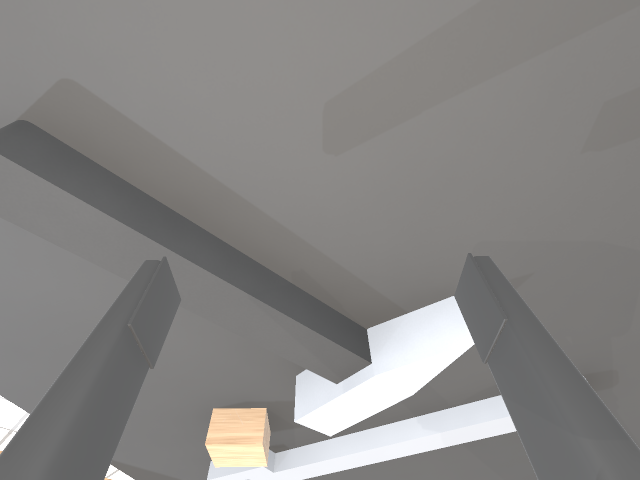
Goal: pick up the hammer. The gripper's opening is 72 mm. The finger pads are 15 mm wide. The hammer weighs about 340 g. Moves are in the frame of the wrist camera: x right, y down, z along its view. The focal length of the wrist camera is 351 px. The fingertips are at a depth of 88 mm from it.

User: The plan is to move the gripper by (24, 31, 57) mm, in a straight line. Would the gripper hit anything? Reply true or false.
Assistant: true
